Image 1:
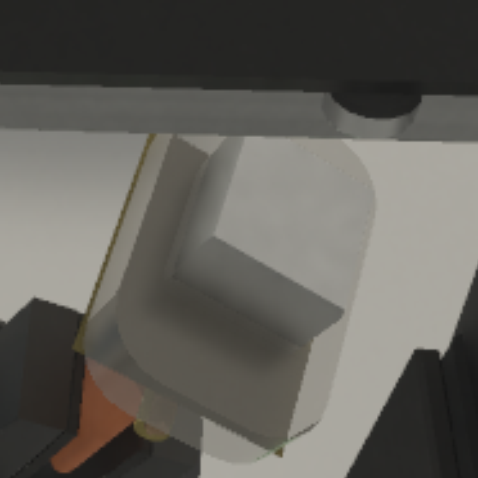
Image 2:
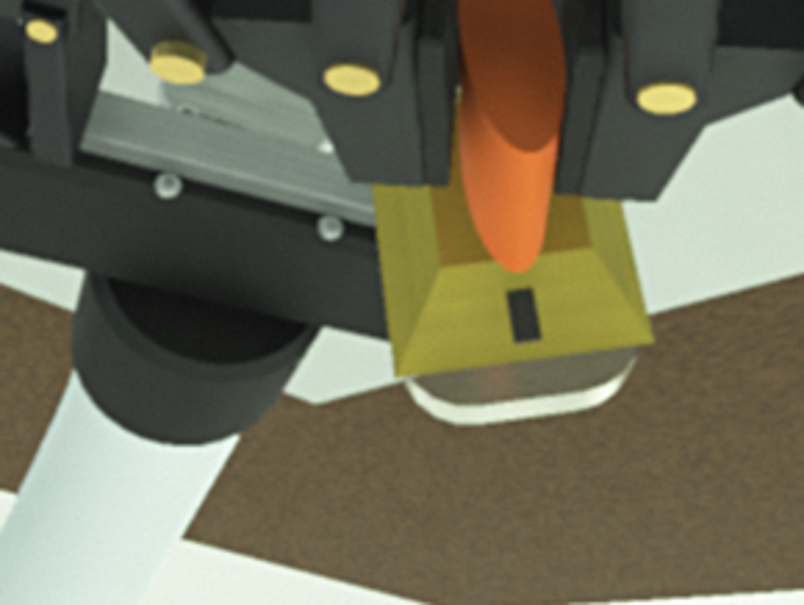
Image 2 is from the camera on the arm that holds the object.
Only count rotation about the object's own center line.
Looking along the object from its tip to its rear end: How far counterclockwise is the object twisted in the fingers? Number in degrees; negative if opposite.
-12
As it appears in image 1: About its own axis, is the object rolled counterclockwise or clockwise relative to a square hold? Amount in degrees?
clockwise, 12 deg
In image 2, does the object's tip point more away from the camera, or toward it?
away
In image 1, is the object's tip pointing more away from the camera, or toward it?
toward
